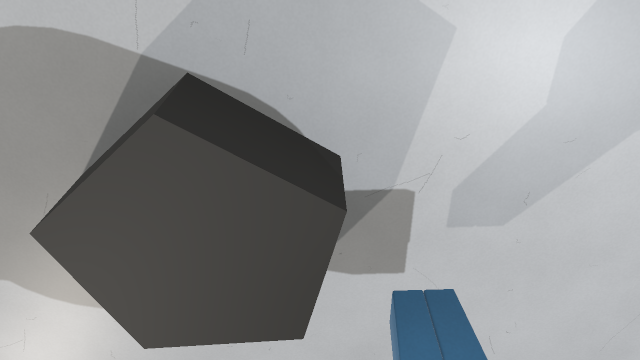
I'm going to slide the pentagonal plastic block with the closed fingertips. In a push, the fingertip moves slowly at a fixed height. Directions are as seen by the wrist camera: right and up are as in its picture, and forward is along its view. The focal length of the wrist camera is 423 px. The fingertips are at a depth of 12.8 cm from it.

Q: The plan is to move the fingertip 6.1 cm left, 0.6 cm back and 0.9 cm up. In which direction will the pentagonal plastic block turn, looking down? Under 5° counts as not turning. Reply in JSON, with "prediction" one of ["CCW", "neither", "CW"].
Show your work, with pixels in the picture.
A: The push goes from (420, 306) to (213, 283).
In the picture, it goes mostly left.
The center of mass is at (209, 228). Projected to the push's height, it's at (205, 239).
The push's line passes below the center of mass.
Pushing left, below the center of mass, turns it clockwise.
Answer: {"prediction": "CW"}

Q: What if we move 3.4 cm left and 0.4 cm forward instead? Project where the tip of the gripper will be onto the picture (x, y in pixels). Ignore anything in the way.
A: (309, 302)
